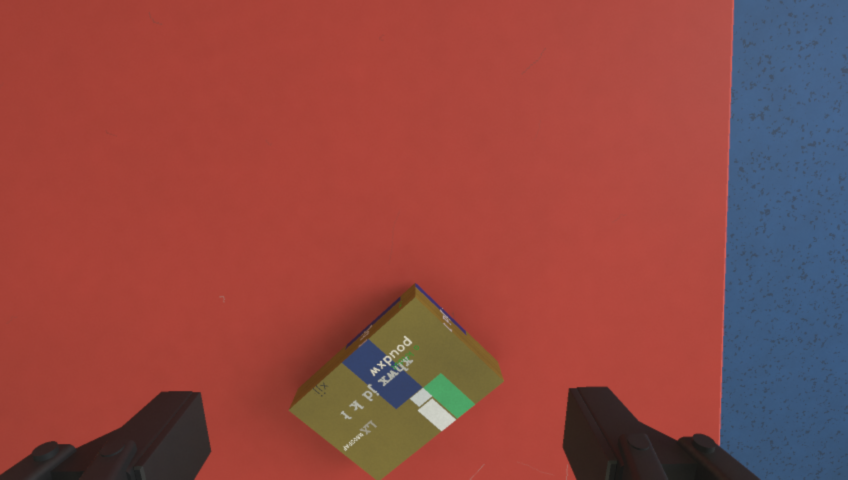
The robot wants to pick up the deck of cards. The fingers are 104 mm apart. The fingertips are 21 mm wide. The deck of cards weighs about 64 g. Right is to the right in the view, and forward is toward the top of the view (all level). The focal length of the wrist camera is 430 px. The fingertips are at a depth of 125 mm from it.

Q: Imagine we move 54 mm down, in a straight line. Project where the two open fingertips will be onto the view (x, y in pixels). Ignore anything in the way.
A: [269, 330] and [522, 327]

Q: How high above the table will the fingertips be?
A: 28 mm

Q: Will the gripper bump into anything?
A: No.

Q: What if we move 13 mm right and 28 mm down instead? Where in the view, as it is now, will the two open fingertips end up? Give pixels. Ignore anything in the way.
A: [282, 366] and [576, 363]

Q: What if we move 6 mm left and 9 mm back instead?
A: [189, 446] and [540, 442]

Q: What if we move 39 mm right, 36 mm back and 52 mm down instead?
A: [367, 405] and [607, 403]

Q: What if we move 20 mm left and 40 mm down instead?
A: [204, 348] and [479, 345]

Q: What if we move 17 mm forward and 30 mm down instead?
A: [241, 320] and [541, 317]

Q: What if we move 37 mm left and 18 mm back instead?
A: [92, 473] and [438, 469]

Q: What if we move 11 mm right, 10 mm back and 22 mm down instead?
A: [271, 401] and [572, 398]
